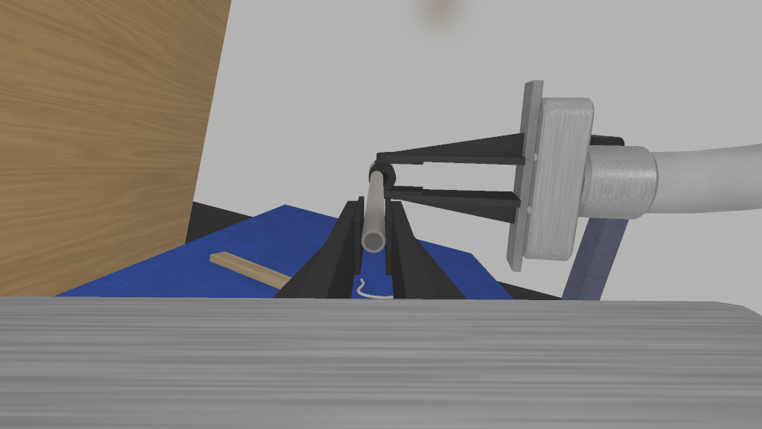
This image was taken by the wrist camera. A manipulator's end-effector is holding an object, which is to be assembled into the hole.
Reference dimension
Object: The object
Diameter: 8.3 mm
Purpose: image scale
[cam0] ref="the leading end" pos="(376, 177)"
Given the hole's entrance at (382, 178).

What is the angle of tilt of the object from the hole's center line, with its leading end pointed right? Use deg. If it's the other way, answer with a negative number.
1
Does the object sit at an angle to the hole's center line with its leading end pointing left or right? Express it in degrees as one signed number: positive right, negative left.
1
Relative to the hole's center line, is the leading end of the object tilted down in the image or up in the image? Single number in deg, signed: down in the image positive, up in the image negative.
0
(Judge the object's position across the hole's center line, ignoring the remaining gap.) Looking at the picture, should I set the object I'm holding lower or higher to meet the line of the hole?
lower
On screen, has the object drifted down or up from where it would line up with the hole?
Up
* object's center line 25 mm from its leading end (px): (376, 184)
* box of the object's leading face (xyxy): [370, 170, 382, 183]
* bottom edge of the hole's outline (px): (382, 184)
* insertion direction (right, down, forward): [-0.02, -0.27, 0.96]
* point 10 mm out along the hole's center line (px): (382, 180)
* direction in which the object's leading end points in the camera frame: [0.00, -0.27, 0.96]
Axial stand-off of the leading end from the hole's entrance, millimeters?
Unclear when looking along the axis: roughly 0 to 22 mm. A look from the side would settle it.
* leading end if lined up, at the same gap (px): (382, 178)
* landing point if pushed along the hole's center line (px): (376, 176)
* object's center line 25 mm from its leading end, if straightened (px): (377, 184)
